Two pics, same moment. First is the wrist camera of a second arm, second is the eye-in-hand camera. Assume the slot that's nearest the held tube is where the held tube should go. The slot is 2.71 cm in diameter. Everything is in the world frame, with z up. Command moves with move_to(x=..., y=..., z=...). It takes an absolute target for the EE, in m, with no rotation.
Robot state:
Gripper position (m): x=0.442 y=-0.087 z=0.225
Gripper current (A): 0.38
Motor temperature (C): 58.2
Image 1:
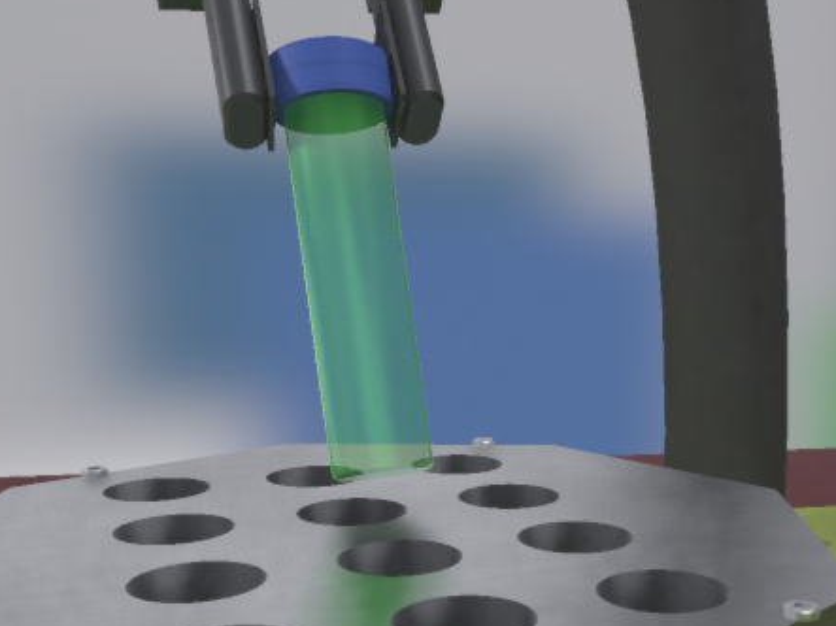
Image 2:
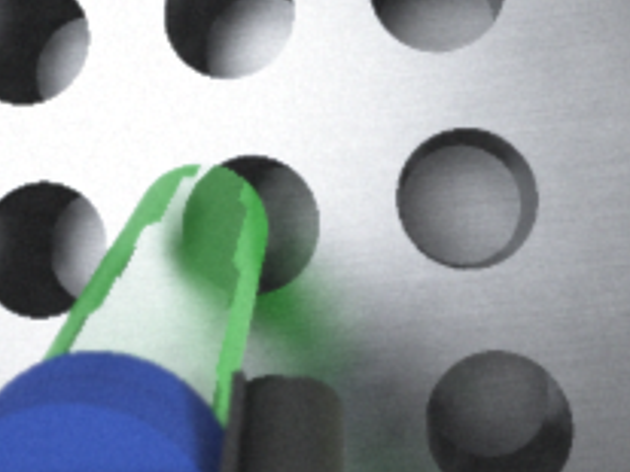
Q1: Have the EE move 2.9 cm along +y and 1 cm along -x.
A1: move_to(x=0.432, y=-0.058, z=0.225)
